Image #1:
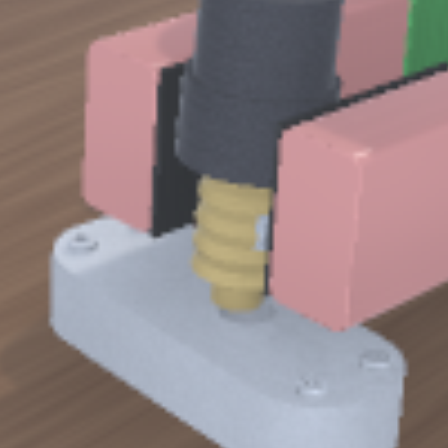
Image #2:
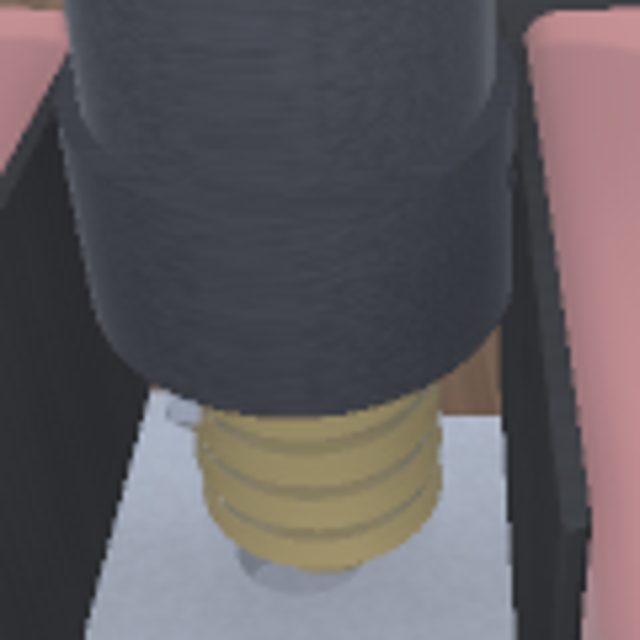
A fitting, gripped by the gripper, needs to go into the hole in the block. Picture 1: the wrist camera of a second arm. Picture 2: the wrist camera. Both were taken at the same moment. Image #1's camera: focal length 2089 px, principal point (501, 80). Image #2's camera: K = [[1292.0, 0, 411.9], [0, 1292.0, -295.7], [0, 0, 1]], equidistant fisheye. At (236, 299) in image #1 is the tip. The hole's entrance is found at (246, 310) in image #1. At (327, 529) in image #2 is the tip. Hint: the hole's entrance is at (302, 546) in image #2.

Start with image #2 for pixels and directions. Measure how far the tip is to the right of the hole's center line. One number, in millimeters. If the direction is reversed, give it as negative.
1.5

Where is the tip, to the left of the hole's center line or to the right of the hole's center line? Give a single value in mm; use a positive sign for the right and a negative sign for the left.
1.5

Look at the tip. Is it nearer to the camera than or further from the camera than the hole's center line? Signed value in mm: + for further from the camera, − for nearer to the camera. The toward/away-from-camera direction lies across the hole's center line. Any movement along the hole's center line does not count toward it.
0.3

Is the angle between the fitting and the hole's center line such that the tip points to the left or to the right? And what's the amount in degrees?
1° right

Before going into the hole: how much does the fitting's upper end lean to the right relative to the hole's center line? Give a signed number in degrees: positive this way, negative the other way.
-1

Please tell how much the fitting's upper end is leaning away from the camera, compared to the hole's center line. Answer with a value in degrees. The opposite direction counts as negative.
-3

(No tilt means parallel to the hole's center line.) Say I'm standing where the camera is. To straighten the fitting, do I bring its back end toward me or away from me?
Away
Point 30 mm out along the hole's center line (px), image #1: (262, 102)
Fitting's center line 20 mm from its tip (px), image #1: (252, 160)
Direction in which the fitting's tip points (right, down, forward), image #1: [-0.15, 0.93, 0.34]
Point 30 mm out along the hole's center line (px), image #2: (260, 116)
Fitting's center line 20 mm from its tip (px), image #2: (302, 279)
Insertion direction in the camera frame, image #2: [0.02, 0.98, 0.22]
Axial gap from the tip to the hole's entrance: 1.1 mm
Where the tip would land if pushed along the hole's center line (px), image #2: (328, 541)
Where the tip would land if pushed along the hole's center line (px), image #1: (235, 307)
